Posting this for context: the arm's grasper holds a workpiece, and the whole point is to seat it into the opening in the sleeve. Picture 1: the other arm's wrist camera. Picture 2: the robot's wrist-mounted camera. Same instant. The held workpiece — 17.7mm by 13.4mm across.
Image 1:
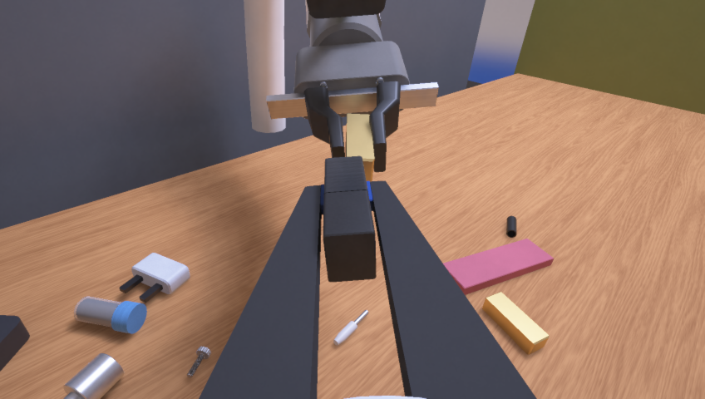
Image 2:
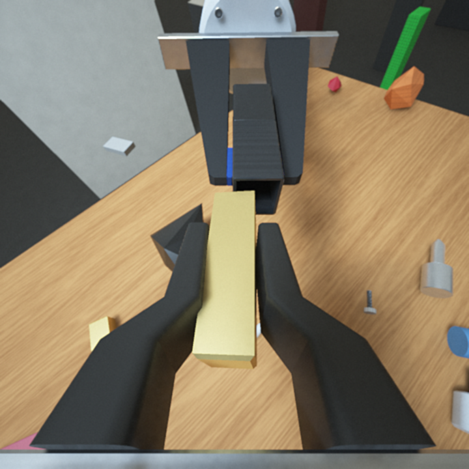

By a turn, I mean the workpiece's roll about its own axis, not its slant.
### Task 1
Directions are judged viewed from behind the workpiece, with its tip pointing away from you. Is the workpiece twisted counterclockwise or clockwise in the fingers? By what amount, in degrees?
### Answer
6° counterclockwise
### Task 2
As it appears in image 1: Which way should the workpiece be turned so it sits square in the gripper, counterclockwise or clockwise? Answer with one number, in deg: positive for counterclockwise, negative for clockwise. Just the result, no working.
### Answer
6
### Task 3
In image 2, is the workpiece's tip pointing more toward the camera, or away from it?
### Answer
away
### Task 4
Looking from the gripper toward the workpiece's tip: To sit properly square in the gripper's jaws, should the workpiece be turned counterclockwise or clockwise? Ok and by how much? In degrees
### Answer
6° clockwise
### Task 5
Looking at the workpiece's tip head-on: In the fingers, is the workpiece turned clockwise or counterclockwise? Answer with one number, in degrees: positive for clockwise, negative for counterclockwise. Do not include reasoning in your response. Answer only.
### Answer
6
